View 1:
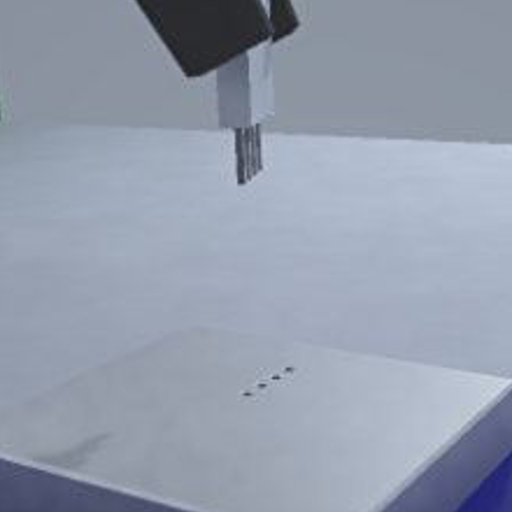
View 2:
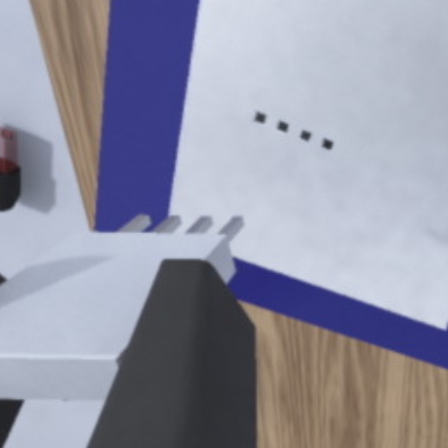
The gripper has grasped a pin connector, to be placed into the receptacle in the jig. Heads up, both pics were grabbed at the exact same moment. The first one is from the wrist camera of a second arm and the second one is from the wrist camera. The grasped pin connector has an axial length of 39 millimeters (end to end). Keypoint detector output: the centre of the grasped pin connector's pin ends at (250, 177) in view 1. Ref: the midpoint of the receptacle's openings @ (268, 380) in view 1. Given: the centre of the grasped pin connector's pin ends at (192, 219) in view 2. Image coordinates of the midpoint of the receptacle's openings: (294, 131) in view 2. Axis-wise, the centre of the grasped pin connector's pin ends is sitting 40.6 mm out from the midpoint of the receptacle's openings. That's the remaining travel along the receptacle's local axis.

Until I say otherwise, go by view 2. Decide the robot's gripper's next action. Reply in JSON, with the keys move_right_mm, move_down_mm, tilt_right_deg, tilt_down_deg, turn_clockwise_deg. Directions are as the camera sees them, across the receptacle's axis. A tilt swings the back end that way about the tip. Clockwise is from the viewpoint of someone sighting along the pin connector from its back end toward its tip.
{"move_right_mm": 5.3, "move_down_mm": -2.8, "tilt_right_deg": 0, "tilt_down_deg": 0, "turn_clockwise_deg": 22}
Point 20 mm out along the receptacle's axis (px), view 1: (264, 286)
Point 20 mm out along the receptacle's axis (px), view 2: (263, 161)
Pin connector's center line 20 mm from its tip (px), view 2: (123, 284)
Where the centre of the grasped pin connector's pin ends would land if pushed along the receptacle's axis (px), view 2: (272, 144)
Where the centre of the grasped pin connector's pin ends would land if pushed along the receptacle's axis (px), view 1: (260, 371)
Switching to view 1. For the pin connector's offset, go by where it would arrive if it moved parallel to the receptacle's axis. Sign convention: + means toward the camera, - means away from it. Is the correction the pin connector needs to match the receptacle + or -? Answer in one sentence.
The correction is +.
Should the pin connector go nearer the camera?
Yes
